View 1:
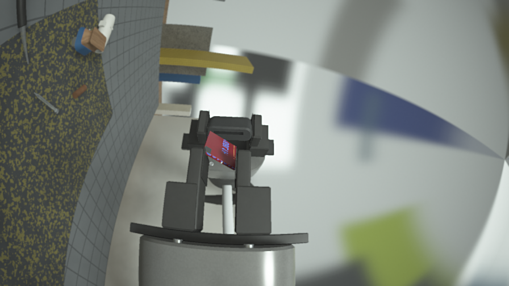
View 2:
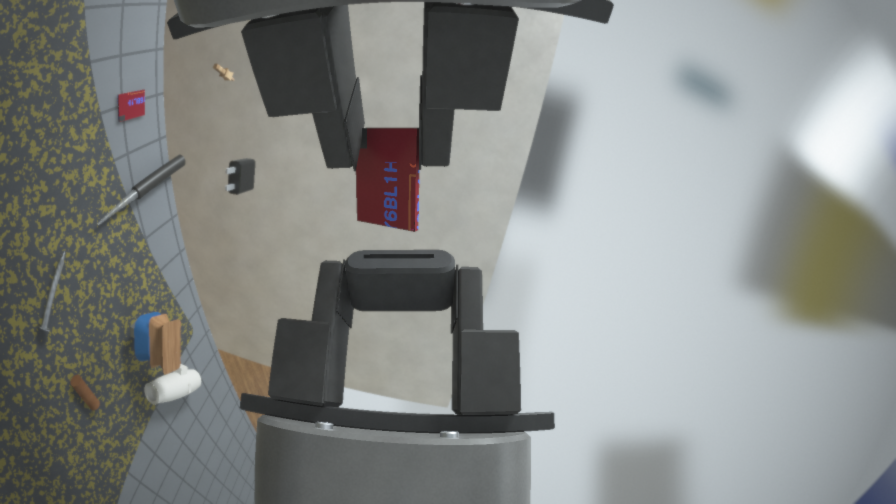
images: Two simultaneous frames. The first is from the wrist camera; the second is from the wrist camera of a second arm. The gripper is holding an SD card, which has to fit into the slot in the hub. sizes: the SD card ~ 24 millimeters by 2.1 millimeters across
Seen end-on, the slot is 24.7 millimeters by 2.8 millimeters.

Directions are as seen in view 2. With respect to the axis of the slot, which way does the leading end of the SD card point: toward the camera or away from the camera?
Toward

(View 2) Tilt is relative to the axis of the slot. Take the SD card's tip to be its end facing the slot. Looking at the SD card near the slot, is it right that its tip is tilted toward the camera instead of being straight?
Yes

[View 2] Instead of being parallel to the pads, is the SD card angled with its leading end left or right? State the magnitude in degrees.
Left, 1.1°

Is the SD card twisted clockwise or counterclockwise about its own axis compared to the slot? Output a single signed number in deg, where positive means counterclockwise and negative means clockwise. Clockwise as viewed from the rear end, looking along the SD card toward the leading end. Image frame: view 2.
-31.6

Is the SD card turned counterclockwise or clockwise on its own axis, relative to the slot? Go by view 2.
Clockwise

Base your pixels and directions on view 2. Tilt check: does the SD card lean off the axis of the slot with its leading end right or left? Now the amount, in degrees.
Left, 2.4°

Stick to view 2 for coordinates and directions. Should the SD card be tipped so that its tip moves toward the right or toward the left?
Its tip should move toward the right.

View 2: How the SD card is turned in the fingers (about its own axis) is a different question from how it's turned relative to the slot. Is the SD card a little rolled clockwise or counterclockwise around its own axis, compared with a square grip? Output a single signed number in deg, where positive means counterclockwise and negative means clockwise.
-31.4
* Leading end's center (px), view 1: (222, 139)
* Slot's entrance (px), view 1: (228, 133)
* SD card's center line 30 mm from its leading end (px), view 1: (219, 159)
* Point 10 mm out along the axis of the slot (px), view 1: (227, 140)
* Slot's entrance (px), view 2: (398, 256)
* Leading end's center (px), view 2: (386, 225)
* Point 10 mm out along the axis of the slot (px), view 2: (397, 230)
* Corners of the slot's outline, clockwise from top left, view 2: (363, 254), (434, 253), (434, 258), (362, 258)
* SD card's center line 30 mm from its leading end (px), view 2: (386, 133)
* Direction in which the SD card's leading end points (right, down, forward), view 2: [-0.04, 0.94, 0.35]
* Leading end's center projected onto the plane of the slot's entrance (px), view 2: (388, 254)
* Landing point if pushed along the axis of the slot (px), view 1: (224, 131)
